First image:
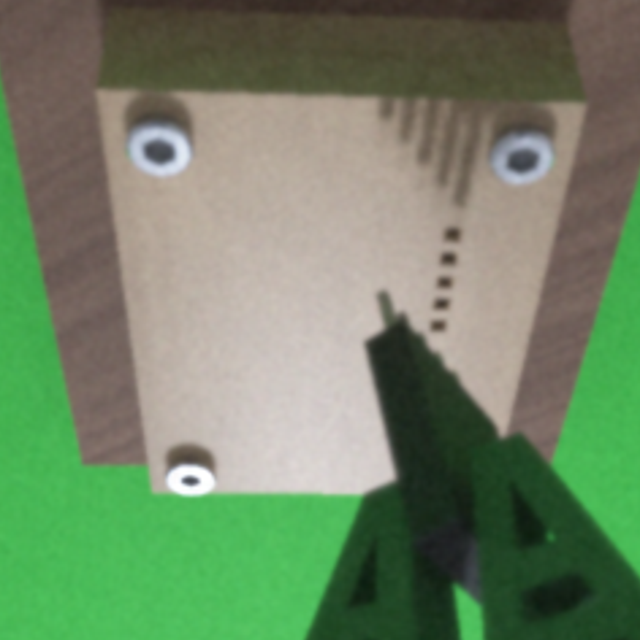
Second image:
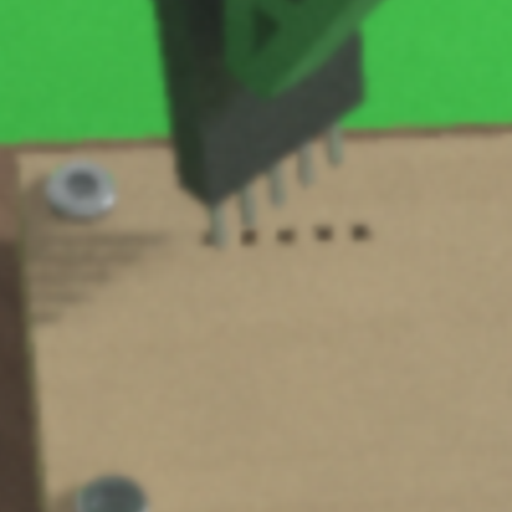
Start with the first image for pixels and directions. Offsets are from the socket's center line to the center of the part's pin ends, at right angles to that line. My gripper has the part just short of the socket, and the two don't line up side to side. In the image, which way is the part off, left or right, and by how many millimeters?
Left, 3 mm
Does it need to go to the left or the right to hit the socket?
right
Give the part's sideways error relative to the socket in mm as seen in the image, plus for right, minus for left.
-3 mm
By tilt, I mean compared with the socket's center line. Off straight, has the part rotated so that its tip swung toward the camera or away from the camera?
Away from the camera
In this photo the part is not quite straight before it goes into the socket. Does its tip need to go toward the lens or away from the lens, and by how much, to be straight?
Toward the lens, 7°
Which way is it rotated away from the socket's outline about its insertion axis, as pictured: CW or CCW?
CCW
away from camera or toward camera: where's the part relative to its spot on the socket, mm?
toward camera, 3 mm
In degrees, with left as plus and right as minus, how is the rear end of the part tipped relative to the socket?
-8°
